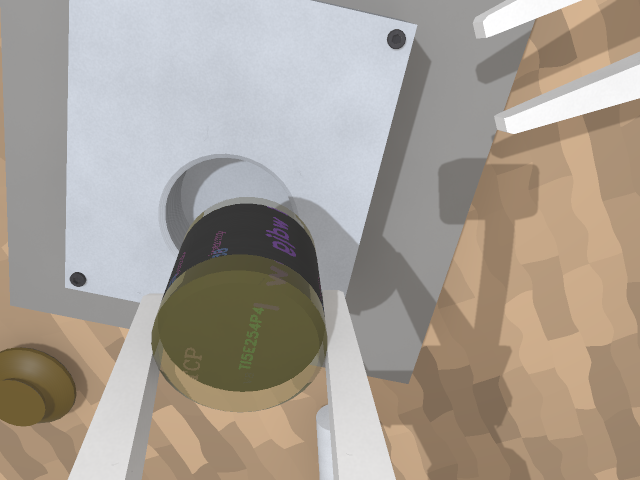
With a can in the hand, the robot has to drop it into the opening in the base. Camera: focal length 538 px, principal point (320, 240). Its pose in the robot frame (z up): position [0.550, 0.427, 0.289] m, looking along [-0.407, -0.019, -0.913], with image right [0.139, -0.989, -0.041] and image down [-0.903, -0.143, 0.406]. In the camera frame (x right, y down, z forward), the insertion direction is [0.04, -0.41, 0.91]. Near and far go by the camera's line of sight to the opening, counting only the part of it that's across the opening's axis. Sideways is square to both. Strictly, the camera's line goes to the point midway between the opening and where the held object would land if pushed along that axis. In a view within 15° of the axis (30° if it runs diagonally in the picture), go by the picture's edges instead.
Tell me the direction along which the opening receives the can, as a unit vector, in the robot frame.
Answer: [0.00, 0.00, -1.00]
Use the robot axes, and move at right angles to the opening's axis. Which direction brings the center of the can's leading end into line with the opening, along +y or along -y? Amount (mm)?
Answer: +y, 13.0 mm
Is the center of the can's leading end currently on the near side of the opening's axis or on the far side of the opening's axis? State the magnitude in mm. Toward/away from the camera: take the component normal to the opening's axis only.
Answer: Near side, 7.8 mm
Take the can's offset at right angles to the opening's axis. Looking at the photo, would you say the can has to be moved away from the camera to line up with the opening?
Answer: Yes
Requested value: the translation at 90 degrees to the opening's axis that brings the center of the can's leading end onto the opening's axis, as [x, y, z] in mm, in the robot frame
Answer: [-4.1, 13.0, 0.0]
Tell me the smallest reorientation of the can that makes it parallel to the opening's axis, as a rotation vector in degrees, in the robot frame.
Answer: [-7, 1, 0]
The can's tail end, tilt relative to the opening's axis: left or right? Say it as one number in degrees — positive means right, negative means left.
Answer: 7
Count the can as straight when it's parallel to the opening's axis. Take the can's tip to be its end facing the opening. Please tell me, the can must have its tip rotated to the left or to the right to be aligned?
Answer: To the right.
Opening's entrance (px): (228, 223)
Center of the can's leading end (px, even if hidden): (250, 256)
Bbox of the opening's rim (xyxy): [163, 159, 293, 280]
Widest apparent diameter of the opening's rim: 132 px
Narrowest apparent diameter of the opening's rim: 118 px
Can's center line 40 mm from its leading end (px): (242, 330)
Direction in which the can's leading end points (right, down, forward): [-0.07, -0.44, 0.89]
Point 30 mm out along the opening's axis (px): (210, 258)
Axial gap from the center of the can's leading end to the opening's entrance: 32.7 mm
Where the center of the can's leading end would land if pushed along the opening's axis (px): (264, 217)
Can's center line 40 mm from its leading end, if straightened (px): (224, 325)
